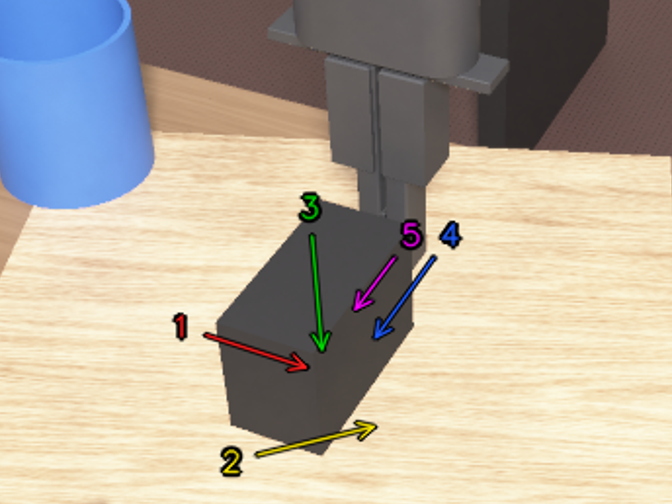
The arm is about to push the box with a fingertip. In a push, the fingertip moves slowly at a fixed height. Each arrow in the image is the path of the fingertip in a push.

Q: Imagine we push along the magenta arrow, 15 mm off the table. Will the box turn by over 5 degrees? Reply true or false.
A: false
